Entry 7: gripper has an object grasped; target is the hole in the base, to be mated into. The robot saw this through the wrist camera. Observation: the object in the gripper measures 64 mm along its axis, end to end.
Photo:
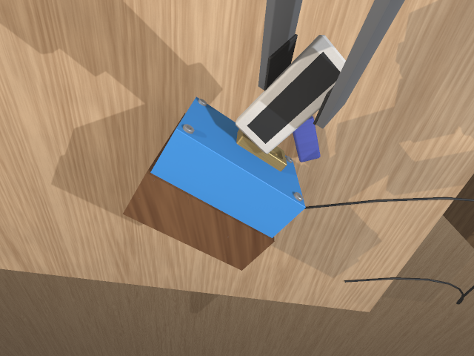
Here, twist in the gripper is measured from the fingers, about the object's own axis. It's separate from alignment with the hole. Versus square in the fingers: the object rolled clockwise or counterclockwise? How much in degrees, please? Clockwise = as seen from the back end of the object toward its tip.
25° counterclockwise
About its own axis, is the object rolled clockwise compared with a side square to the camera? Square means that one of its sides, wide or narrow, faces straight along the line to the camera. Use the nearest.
no
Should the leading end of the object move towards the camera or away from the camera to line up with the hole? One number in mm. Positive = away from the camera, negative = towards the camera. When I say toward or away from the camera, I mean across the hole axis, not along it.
12
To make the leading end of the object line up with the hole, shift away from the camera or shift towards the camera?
away
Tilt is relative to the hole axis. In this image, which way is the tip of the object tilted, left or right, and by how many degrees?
Left, 9 degrees
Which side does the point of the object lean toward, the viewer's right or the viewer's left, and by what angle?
The viewer's left, 9°
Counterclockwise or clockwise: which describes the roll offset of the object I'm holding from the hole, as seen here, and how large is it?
Clockwise, 7°.
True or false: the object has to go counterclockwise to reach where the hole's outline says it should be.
True.
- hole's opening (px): (265, 143)
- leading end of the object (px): (251, 136)
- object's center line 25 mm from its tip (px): (281, 108)
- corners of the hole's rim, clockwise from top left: (247, 127), (281, 150), (283, 160), (246, 136)
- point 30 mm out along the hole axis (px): (295, 107)
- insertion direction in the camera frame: [-0.56, 0.68, 0.47]
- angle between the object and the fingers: 50°
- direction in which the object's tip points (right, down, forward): [-0.68, 0.59, 0.44]
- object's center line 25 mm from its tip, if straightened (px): (277, 103)
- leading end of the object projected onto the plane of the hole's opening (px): (249, 139)
